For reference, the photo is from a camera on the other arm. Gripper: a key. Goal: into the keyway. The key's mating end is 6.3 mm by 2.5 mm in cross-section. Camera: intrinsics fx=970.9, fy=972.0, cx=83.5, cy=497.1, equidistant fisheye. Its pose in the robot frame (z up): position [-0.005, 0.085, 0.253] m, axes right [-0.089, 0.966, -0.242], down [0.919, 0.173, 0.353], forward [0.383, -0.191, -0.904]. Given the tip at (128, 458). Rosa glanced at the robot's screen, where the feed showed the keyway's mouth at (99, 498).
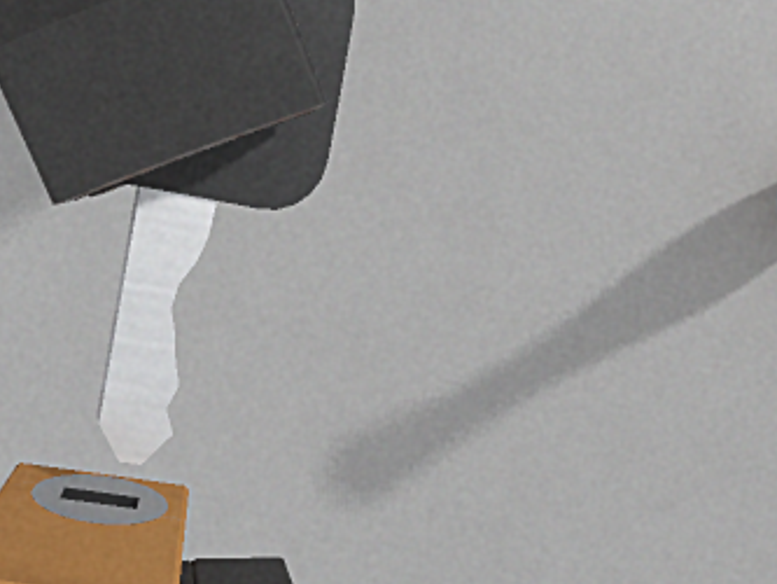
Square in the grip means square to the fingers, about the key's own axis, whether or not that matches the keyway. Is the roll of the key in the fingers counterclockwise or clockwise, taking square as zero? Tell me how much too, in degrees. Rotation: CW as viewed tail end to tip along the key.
counterclockwise, 13°
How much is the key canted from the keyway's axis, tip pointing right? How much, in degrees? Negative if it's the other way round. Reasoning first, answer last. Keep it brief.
Tip at (128, 458)
20 mm back along its center line: (171, 224)
If it were straight, that would be at (155, 222)
The difference has a component of 16.0 px right
At about 12.48 px/mm, that's 16.0 / 12.48 = 1.3 mm
Its tail end leans asin(1.3 / 20) = 4° that way, so its tip points left
Final answer: -4
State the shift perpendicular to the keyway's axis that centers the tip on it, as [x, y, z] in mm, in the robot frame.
[0.1, -2.6, -2.9]
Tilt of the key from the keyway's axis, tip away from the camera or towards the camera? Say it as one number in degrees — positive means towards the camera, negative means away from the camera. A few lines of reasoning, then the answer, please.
If it were straight, the key would be seen about 72° from end-on
It's seen about 74° from end-on
Its tail end leans 74 - 72 = 2° away from the camera, so its tip points towards the camera
Final answer: 2
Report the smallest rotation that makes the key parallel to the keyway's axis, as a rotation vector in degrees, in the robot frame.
[0, 2, 3]
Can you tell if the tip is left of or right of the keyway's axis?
right
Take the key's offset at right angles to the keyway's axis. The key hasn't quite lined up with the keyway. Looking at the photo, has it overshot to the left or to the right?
It has overshot to the right.
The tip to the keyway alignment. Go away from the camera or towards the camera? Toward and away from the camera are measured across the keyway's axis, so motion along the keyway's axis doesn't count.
away
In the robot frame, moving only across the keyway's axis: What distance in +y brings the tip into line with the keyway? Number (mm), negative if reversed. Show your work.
Move right ≈ -2.1 mm, along [0.01, 0.98, -0.17]
Move away from the camera ≈ 3.3 mm, along [0.04, -0.17, -0.98]
y: -2.1 × 0.98 + 3.3 × -0.17 = -2.6 mm
Final answer: -2.6
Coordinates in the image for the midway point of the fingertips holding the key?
(196, 154)
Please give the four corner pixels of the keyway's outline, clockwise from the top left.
(64, 487), (139, 498), (136, 509), (59, 498)
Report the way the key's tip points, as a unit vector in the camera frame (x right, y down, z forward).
[-0.16, 0.93, 0.32]
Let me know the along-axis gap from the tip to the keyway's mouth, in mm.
5.1 mm
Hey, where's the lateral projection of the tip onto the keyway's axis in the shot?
(105, 444)
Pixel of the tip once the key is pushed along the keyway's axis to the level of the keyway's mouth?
(121, 514)
